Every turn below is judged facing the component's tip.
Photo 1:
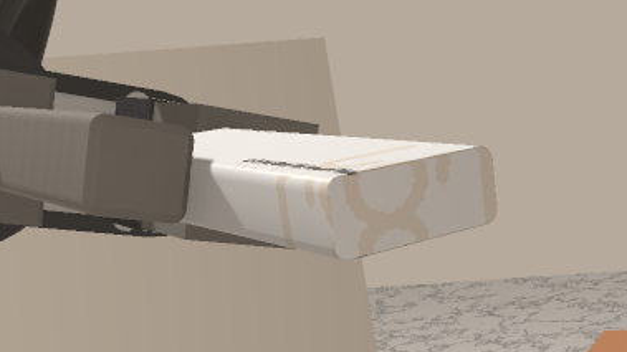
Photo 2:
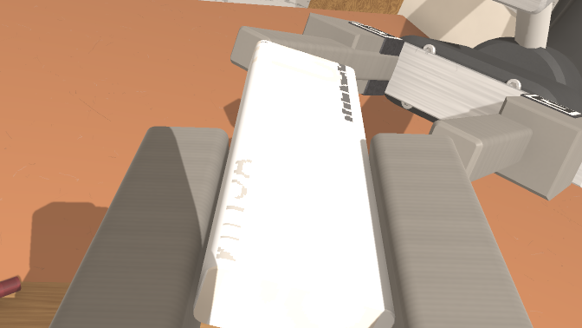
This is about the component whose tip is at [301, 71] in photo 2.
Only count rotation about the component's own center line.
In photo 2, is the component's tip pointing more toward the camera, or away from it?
away
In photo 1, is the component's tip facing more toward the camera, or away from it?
toward
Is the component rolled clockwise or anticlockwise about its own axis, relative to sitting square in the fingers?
anticlockwise
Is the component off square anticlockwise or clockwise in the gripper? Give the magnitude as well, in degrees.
anticlockwise, 17°
